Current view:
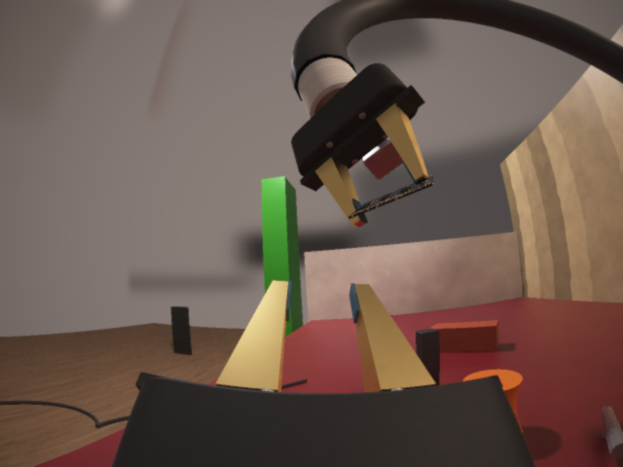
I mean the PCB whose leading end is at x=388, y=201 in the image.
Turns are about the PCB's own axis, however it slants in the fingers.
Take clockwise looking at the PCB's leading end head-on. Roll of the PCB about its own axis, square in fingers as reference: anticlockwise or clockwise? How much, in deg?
Clockwise, 13°
